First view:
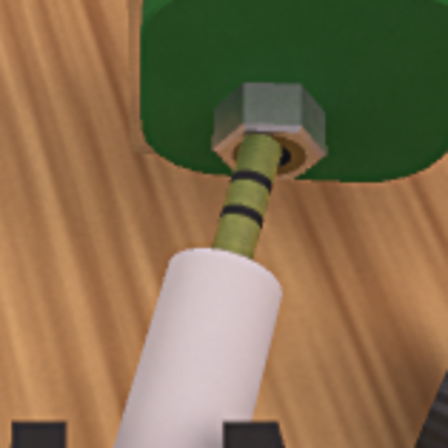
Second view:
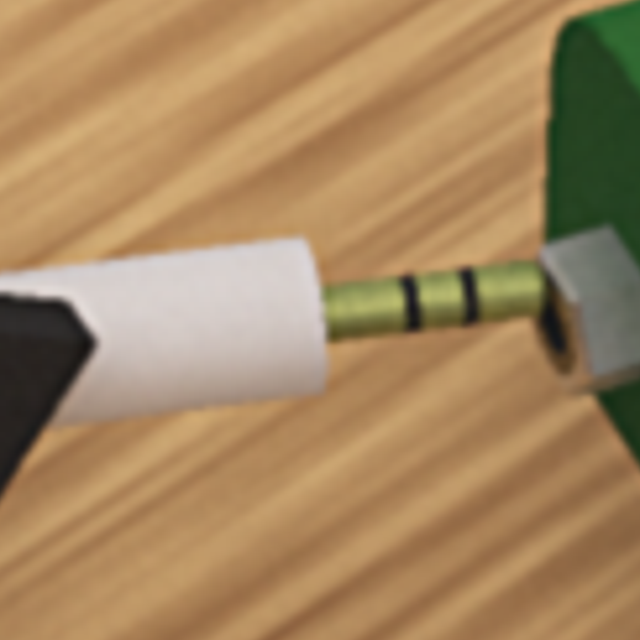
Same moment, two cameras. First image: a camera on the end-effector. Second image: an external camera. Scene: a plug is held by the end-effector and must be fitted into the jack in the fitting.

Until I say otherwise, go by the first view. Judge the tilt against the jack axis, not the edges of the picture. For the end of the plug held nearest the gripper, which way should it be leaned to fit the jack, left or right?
right
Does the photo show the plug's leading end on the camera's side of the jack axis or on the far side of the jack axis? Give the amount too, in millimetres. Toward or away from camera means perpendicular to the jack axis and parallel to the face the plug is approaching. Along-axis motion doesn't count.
3 mm to the camera's side
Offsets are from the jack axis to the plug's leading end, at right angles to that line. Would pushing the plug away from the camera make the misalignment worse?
No
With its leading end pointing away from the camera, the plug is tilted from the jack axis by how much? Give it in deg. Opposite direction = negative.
2
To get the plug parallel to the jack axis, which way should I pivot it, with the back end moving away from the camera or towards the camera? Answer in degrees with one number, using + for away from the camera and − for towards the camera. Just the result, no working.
2
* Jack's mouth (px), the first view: (269, 155)
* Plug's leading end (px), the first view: (262, 142)
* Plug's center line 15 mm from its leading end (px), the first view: (221, 291)
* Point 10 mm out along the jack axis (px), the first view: (268, 257)
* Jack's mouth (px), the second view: (552, 325)
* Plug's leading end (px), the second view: (542, 287)
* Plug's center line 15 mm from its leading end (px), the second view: (294, 318)
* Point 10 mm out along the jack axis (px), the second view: (399, 372)
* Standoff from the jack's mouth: 0 mm
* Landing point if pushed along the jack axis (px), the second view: (549, 285)
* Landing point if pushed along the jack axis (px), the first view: (262, 138)
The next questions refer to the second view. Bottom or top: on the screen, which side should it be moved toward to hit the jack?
bottom
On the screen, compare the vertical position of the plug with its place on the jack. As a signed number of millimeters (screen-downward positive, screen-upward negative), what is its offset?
-2 mm
